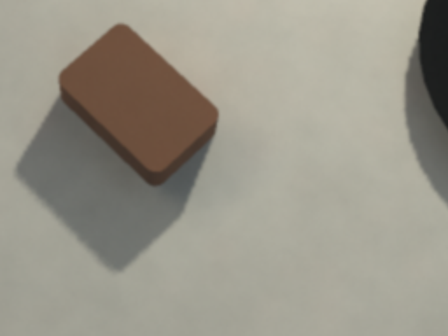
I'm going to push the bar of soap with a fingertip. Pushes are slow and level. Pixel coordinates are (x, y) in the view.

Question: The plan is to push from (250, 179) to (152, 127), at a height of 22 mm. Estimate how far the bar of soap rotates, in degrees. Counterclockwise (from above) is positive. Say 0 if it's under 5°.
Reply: -8
